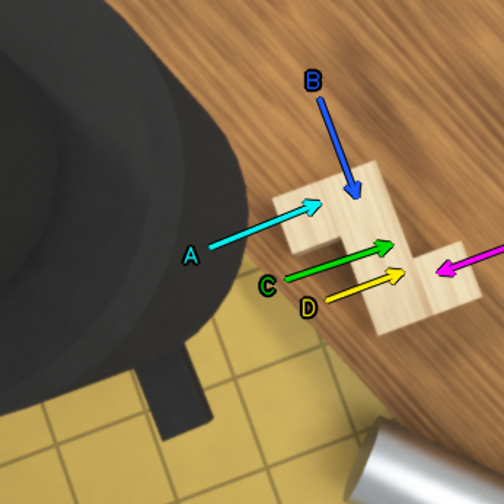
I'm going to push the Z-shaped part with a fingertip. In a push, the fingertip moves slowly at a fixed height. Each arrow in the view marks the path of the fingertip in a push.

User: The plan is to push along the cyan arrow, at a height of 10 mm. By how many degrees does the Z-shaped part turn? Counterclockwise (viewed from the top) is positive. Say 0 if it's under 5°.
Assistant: -15
